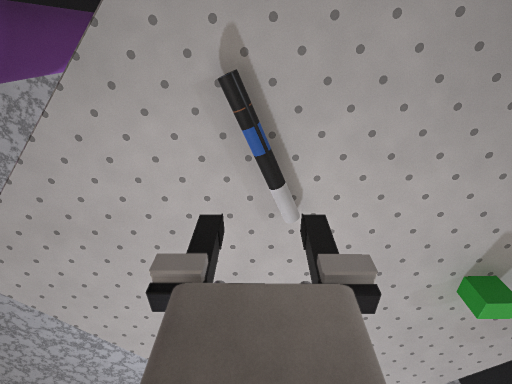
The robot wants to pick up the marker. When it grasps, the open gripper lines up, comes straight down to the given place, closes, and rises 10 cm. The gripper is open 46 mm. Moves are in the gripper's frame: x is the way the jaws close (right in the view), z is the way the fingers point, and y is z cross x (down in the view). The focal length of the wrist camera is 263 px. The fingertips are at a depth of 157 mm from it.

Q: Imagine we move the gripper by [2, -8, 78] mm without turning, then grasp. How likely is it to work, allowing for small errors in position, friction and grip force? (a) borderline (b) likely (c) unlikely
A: c
